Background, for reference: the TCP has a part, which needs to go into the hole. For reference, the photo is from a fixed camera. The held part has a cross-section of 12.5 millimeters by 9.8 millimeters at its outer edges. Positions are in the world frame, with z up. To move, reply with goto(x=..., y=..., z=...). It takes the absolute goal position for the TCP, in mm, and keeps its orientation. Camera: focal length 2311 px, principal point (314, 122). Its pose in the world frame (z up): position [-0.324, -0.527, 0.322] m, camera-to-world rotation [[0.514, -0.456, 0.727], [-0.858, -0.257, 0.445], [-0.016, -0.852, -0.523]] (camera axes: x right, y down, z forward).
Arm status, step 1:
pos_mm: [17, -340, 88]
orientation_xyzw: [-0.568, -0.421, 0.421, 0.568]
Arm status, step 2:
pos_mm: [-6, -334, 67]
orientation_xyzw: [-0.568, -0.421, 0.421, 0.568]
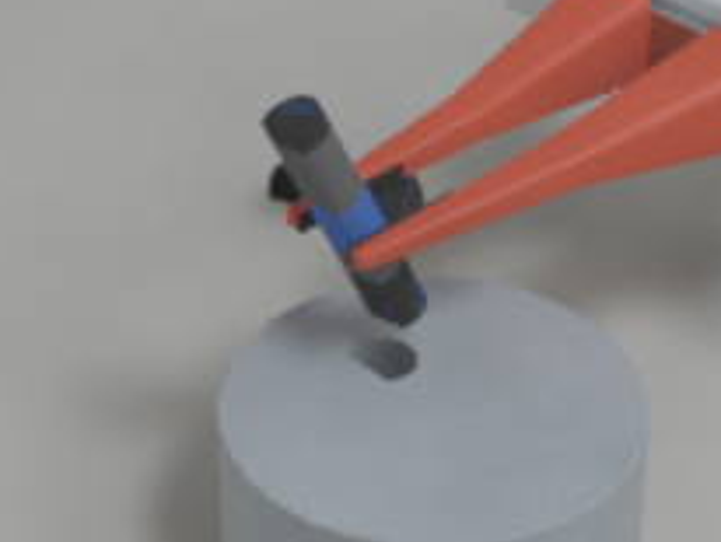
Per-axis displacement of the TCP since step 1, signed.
[-23, 6, -21]
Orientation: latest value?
[-0.568, -0.421, 0.421, 0.568]
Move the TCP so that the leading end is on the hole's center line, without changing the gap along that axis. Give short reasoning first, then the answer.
Now at [-6, -334, 67]
Move by [-7, -1, 0]
x: -6 - 7 = -13
y: -334 - 1 = -335
z: 67 + 0 = 67
Final answer: goto(x=-13, y=-335, z=67)
